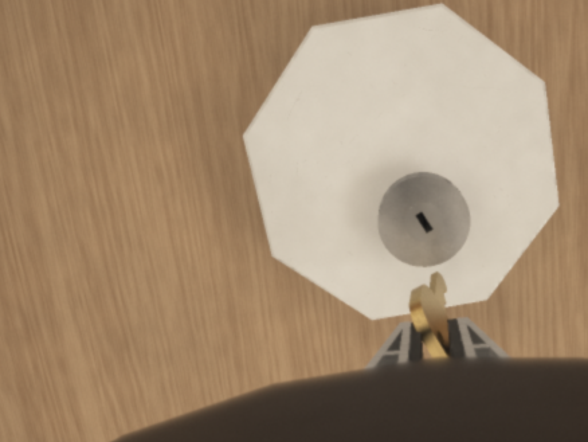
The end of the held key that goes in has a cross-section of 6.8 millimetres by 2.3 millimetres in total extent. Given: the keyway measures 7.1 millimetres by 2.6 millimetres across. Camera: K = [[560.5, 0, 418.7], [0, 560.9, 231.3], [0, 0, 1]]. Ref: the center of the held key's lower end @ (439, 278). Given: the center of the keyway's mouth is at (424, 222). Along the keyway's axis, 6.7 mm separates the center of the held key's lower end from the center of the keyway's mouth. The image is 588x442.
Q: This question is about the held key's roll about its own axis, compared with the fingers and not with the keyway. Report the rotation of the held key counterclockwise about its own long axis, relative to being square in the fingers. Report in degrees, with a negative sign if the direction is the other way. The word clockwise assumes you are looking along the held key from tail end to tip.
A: 25
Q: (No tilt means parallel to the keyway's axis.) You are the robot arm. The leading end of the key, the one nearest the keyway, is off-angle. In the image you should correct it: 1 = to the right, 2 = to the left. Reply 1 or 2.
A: 2
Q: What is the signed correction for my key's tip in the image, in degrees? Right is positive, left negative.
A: -6°
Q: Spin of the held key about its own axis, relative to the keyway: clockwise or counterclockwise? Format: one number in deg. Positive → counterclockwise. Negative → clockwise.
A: -3
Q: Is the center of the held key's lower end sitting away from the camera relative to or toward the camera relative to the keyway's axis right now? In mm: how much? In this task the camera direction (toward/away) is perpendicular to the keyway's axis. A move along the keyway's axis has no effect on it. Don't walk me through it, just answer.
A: Away, 17 mm
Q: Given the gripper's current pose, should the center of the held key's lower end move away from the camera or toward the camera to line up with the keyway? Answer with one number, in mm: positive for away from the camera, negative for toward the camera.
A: -17
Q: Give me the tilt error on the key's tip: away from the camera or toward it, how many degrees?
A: Toward the camera, 2°
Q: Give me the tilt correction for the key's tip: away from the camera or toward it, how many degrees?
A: Away from the camera, 2°
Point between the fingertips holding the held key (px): (435, 334)
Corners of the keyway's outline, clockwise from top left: (414, 215), (421, 211), (433, 229), (426, 233)
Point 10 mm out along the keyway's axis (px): (425, 229)
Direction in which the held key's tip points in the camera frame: [0.06, -0.29, 0.96]
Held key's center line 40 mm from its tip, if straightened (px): (451, 328)
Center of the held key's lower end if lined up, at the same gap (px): (425, 227)
